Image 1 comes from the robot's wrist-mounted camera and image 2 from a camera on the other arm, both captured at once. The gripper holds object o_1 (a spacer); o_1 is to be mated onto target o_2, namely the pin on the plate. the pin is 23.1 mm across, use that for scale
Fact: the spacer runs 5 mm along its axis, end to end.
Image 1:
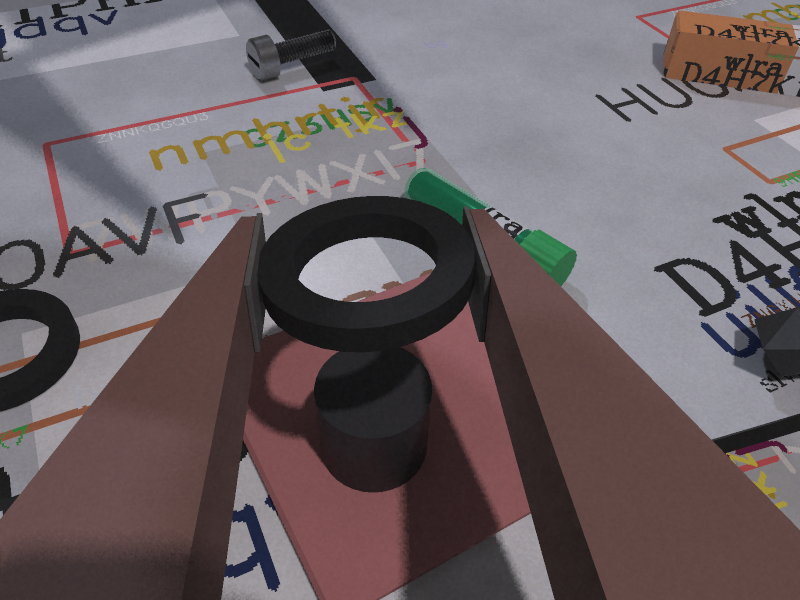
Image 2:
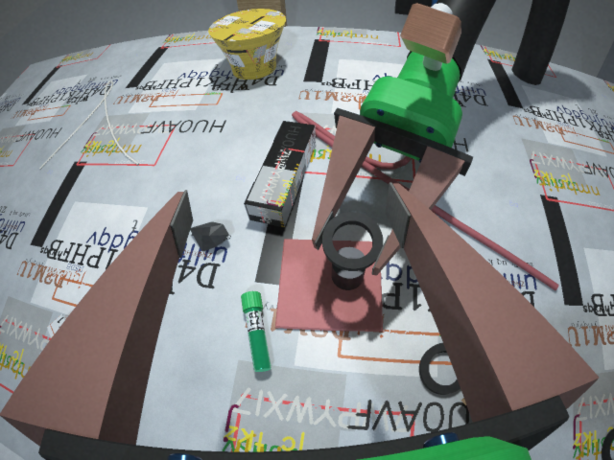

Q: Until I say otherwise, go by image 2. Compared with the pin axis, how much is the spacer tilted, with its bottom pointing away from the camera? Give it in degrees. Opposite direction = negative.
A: 7.1
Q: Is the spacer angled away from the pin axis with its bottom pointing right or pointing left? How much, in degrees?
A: Left, 1.4°
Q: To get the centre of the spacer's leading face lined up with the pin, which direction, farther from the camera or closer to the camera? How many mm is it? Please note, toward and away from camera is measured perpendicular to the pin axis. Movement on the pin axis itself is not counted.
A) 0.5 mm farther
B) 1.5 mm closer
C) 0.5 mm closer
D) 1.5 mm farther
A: D
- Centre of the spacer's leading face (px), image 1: (368, 278)
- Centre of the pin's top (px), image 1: (373, 387)
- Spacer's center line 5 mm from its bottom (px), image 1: (365, 254)
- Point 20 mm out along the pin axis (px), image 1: (372, 319)
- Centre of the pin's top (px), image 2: (349, 262)
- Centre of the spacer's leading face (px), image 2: (352, 242)
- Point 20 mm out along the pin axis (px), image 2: (351, 247)
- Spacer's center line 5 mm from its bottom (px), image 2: (352, 239)
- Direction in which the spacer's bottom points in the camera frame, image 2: [0.04, 0.41, 0.91]
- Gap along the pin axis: 28.7 mm
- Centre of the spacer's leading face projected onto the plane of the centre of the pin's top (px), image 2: (349, 264)
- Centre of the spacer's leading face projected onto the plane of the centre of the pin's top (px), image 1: (369, 381)
